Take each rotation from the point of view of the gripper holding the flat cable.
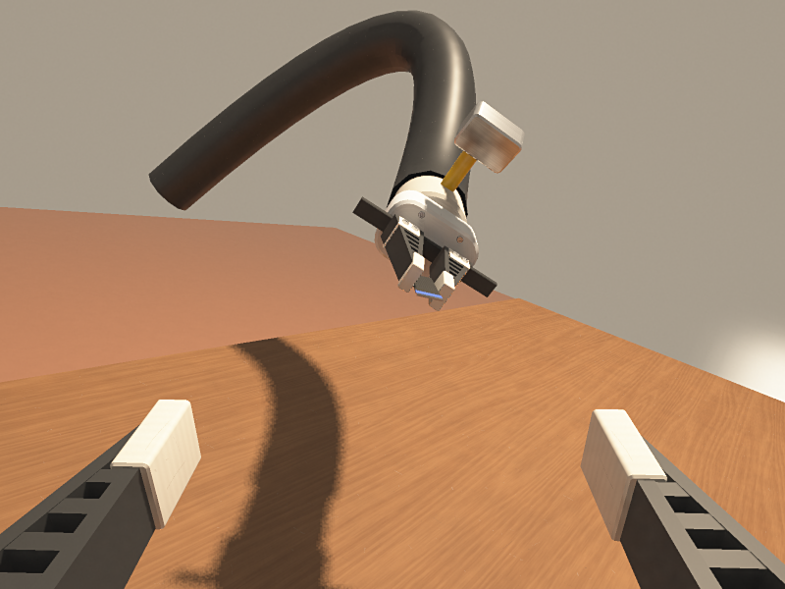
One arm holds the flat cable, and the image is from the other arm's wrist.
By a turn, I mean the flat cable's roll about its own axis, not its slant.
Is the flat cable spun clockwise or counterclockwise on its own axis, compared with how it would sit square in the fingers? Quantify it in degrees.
19 deg clockwise
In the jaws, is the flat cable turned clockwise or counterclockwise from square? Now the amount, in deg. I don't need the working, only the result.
19 deg clockwise
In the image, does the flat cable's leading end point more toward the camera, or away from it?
toward
